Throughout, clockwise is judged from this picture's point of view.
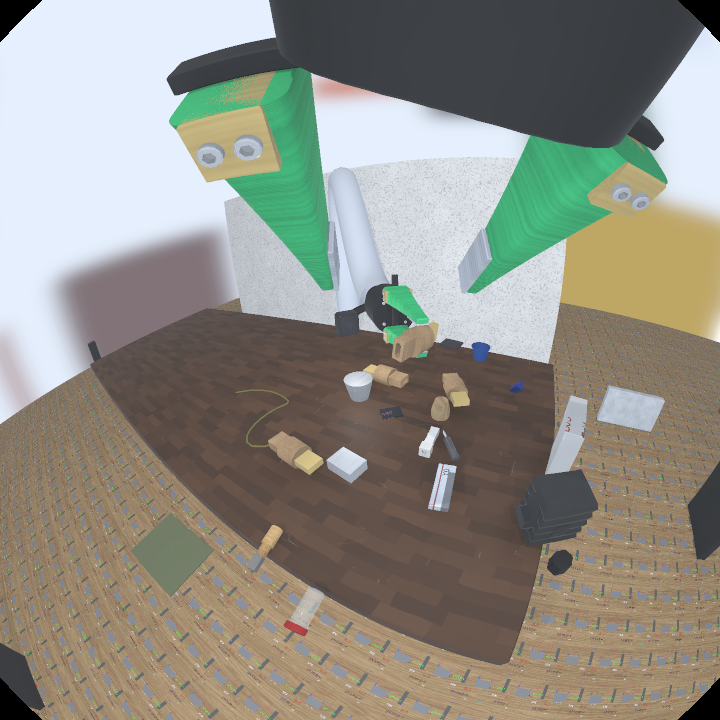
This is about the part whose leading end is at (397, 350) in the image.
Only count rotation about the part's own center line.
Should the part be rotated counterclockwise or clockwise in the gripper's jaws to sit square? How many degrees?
counterclockwise, 9°
